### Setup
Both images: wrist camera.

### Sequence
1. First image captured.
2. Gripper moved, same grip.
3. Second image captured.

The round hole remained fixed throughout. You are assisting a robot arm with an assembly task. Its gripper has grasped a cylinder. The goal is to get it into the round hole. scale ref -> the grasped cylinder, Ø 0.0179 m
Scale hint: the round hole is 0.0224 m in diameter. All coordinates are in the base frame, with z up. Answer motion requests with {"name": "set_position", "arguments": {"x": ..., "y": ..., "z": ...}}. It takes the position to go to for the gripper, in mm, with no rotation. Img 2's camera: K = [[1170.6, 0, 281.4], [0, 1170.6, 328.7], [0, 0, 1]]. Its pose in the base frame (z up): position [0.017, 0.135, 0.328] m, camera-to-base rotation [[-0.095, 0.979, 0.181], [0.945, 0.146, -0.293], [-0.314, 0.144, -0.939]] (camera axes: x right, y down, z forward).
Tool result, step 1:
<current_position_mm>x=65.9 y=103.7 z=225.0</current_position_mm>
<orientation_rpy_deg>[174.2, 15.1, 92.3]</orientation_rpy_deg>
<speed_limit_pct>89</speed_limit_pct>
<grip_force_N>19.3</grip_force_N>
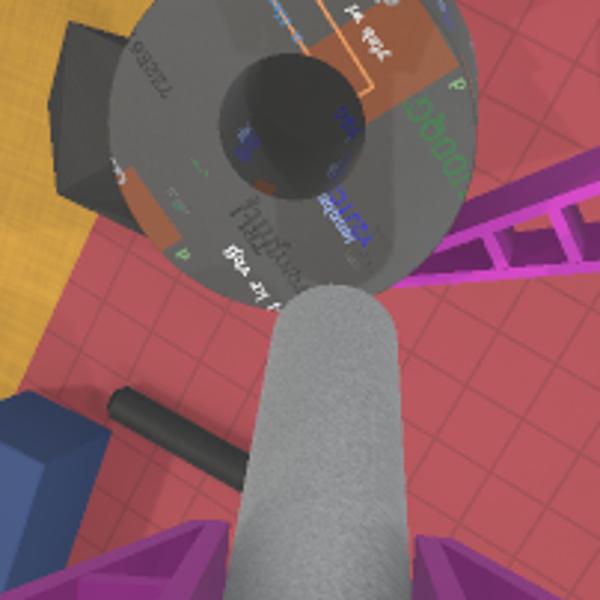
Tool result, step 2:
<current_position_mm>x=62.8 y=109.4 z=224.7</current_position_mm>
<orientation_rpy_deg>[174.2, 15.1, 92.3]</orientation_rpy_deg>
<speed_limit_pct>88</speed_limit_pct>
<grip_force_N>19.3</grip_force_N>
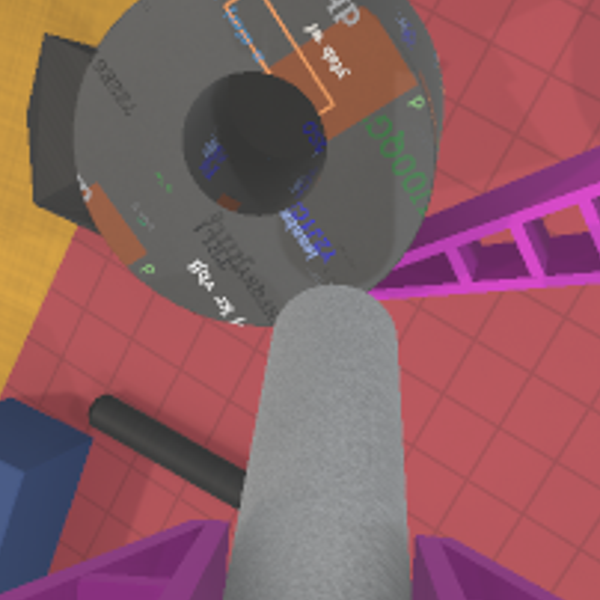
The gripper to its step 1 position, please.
{"name": "set_position", "arguments": {"x": 65.9, "y": 103.7, "z": 225.0}}

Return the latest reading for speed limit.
88%
